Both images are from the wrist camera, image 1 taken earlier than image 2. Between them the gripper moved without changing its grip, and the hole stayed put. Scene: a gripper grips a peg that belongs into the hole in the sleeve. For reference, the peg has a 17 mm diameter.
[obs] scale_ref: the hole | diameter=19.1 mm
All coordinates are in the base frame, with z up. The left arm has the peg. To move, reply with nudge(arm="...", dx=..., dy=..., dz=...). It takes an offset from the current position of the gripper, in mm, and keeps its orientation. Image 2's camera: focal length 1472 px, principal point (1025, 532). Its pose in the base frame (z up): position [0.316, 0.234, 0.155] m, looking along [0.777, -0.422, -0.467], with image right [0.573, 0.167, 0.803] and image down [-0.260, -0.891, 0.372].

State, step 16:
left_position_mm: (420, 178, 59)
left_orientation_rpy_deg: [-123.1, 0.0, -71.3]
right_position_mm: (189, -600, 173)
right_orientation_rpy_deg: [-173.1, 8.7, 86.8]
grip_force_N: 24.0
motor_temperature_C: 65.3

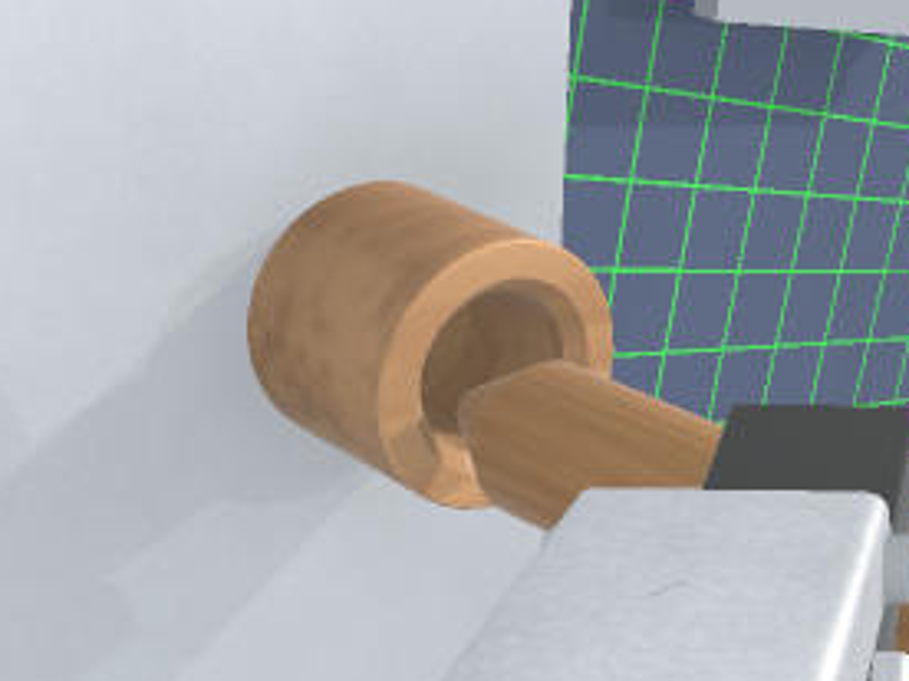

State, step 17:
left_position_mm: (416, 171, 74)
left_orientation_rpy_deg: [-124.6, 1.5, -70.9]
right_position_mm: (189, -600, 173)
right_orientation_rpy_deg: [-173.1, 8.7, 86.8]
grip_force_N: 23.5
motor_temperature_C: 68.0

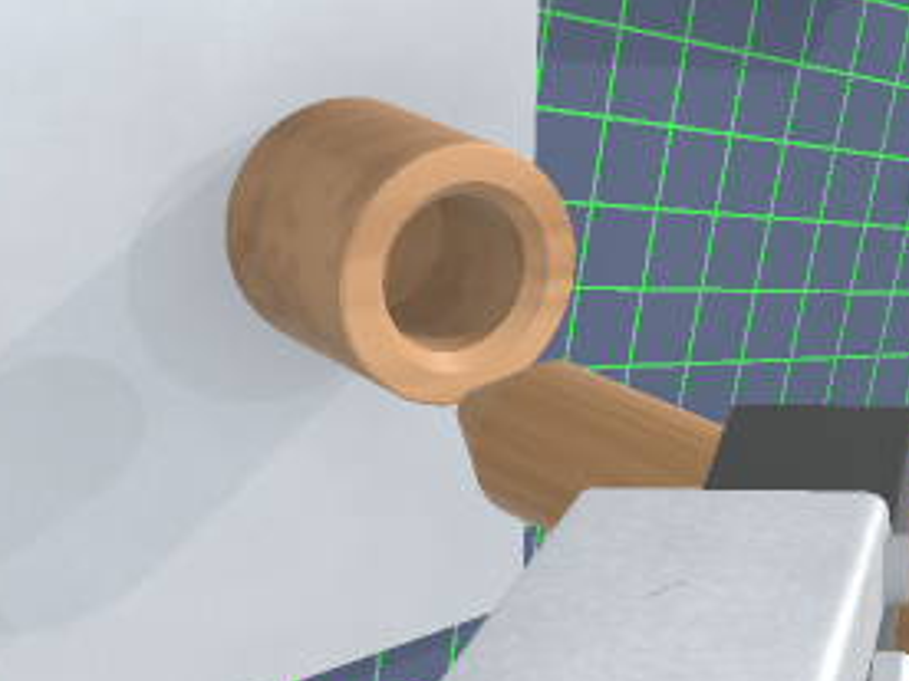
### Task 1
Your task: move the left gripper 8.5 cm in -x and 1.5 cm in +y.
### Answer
nudge(arm="left", dx=-85, dy=15, dz=0)
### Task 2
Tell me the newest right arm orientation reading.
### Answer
[-173.1, 8.7, 86.8]
